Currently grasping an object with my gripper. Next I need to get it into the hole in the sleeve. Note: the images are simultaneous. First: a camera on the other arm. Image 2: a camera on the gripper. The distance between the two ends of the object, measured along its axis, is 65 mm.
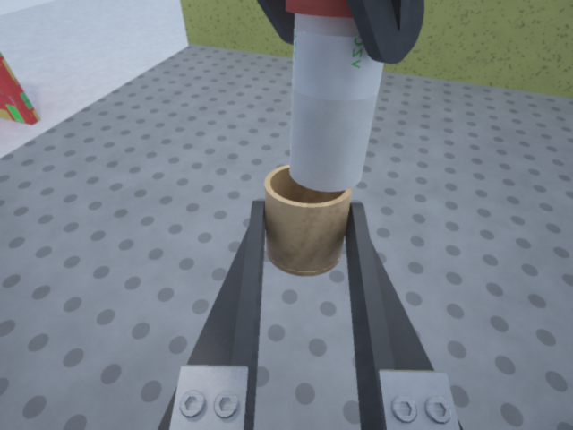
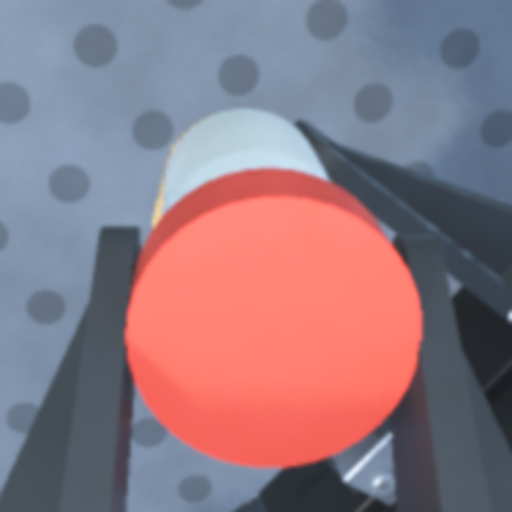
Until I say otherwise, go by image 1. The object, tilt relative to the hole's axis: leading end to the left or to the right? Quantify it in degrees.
1° left
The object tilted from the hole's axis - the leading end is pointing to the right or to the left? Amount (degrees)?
1° left
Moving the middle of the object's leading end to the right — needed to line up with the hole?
no
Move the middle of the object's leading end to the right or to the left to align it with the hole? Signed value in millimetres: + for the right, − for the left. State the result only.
-5.9
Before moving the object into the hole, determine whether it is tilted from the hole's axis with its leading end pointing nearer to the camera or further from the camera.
further
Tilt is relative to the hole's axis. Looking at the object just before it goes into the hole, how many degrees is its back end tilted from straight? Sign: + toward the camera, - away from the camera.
+2°
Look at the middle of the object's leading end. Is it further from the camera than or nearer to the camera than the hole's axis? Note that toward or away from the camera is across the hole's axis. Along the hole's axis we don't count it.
further
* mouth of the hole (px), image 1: [308, 182]
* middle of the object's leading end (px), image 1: [324, 174]
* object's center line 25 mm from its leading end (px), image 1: [332, 109]
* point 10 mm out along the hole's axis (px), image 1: [309, 157]
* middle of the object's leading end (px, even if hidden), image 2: [242, 185]
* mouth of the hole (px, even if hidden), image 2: [242, 231]
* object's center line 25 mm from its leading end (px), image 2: [251, 228]
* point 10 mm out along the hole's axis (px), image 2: [244, 249]
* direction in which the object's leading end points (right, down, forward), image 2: [-0.02, -0.32, 0.95]
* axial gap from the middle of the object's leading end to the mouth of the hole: 0.5 mm
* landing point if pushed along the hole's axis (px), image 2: [242, 184]
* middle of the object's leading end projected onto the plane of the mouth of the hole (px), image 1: [324, 175]
